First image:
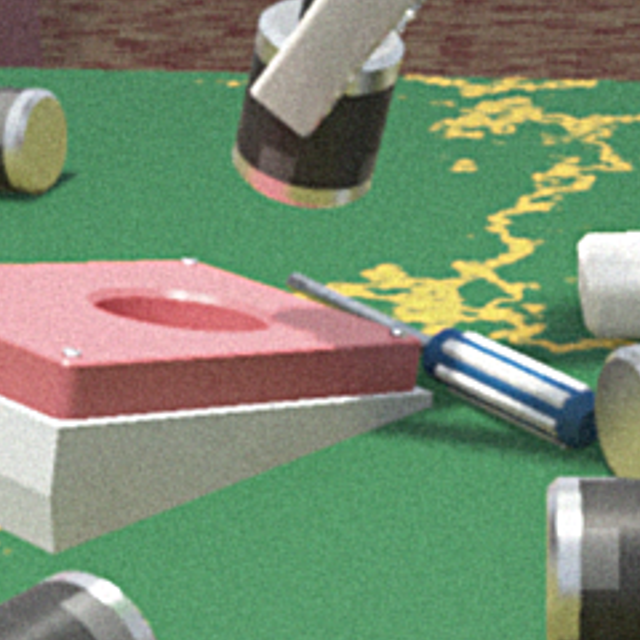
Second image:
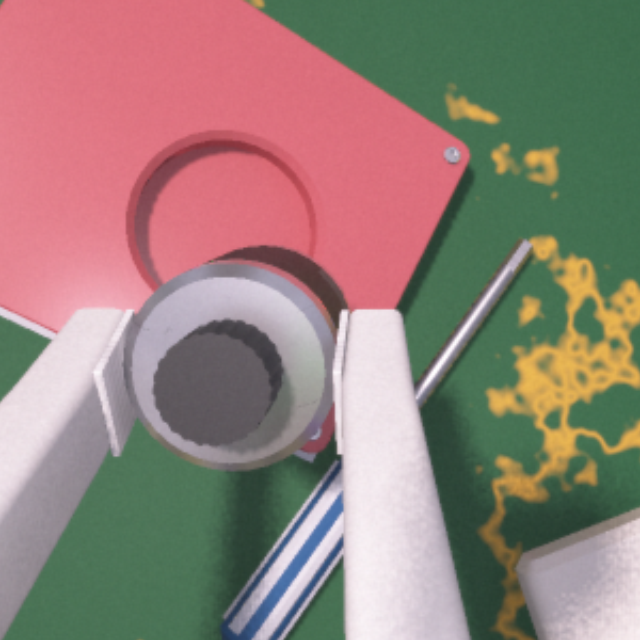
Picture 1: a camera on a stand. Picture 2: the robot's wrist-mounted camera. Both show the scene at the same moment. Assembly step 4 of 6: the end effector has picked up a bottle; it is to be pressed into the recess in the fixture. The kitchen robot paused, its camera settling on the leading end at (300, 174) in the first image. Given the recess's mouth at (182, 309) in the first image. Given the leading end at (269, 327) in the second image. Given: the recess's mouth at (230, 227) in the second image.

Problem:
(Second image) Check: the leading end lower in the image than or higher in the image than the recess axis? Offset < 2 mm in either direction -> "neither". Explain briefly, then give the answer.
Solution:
Leading end at (269, 327), recess at (230, 227)
Gap along the axis ≈ 38.6 mm
Pushed straight in, it lands at (242, 328)
Its miss has a component of 101.1 px down in the image
Scale that way ≈ 4.02 px/mm
Offset = 101.1 / 4.02 = 25.1 mm
Final answer: Lower
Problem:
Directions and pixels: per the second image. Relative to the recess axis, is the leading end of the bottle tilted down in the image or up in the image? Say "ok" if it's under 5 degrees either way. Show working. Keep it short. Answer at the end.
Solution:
Leading end at (269, 327)
50 mm back along its center line: (216, 385)
If it were straight, that would be at (326, 323)
The difference has a component of 61.5 px down in the image
At about 6.56 px/mm, that's 61.5 / 6.56 = 9.4 mm
Its tail end leans asin(9.4 / 50) = 11° that way, so its leading end points up in the image
Final answer: Up
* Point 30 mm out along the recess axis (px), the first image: (197, 192)
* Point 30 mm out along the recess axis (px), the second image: (248, 211)
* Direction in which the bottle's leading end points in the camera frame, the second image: [-0.06, -0.15, 0.99]
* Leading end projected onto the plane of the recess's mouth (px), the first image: (279, 326)
